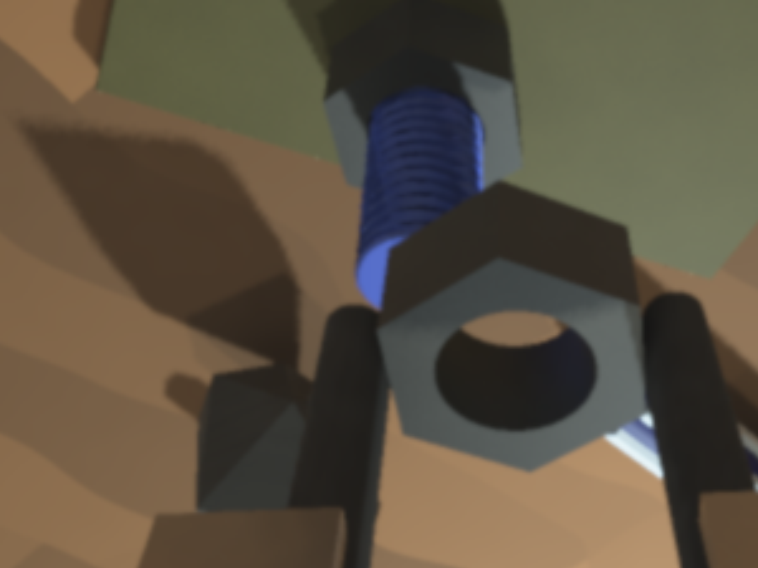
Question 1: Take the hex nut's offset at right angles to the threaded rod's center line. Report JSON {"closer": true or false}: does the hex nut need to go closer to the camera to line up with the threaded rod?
{"closer": false}
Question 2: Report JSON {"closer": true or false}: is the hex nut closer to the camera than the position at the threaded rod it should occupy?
{"closer": true}
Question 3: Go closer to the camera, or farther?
Farther.
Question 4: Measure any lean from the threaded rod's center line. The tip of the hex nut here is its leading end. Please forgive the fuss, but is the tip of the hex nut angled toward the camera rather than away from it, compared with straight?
No
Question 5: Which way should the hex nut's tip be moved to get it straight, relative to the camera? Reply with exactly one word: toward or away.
toward
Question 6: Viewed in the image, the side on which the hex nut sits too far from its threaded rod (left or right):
Right
